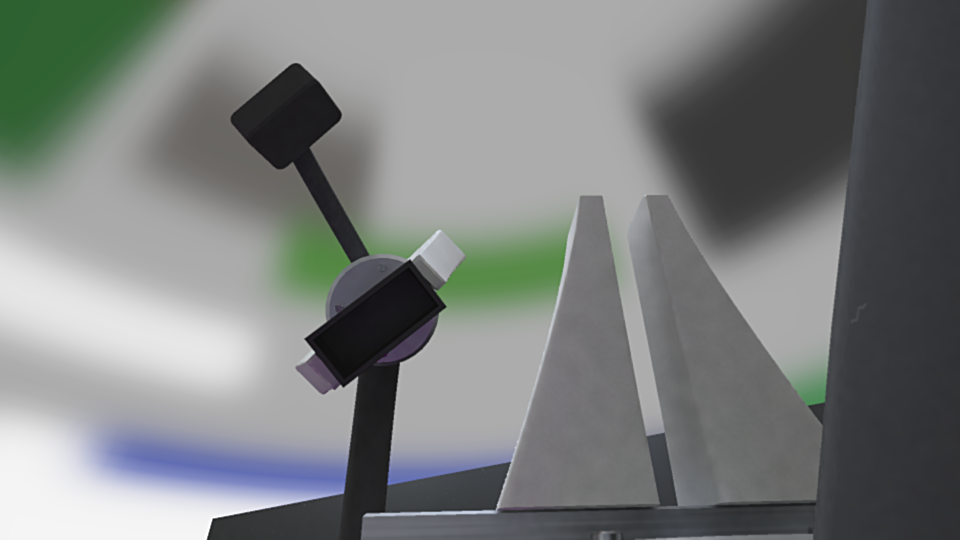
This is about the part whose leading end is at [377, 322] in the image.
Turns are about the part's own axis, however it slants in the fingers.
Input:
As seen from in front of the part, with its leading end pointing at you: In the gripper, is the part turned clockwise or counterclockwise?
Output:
clockwise

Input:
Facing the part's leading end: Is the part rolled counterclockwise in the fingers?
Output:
no

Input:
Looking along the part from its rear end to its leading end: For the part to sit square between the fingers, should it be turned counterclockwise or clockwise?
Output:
clockwise
